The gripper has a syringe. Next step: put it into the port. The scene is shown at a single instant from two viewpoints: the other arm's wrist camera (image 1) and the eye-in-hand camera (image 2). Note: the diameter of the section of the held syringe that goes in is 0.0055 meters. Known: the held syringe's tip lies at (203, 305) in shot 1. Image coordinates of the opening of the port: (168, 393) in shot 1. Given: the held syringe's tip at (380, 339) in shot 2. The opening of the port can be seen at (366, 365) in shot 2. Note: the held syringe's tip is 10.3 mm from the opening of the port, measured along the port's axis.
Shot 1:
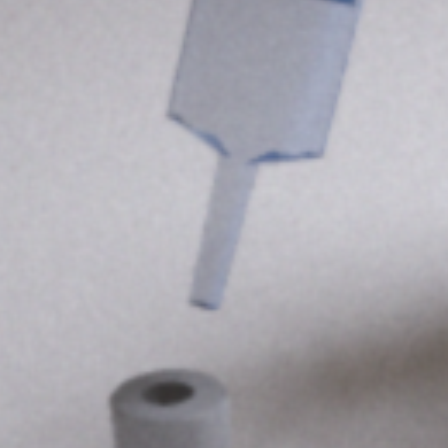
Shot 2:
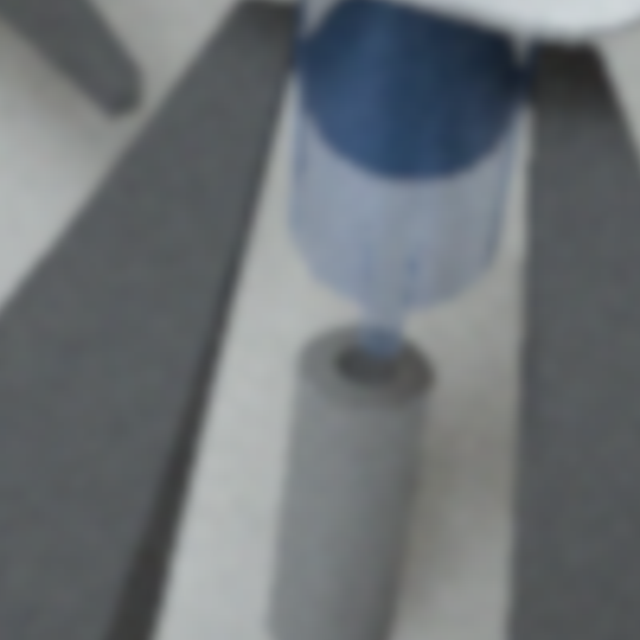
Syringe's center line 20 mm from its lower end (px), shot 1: (238, 163)
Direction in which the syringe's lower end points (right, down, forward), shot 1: [-0.26, 0.92, 0.29]
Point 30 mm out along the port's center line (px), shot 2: (396, 152)
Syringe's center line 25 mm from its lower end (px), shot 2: (396, 211)
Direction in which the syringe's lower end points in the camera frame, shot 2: [-0.06, 0.67, 0.74]
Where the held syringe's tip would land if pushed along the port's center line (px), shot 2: (370, 411)
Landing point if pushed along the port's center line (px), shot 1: (208, 373)
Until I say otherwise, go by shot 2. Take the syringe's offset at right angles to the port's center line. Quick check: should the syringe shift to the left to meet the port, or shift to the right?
It should shift to the left.
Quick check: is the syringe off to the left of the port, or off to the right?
It's off to the right.
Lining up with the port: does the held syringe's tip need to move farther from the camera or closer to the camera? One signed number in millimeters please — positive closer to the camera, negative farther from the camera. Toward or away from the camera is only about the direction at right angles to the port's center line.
-8.0
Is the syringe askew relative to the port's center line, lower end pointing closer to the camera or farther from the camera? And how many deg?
21° farther
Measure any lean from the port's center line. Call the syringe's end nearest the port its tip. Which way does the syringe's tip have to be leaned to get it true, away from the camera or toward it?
Toward
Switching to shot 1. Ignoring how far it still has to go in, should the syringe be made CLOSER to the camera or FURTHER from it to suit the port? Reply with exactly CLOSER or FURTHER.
CLOSER
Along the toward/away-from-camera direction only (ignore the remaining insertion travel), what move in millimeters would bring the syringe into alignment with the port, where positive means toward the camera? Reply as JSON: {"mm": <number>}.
{"mm": 5.6}
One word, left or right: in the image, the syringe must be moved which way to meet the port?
left
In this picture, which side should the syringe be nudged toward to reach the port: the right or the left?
It should be nudged toward the left.
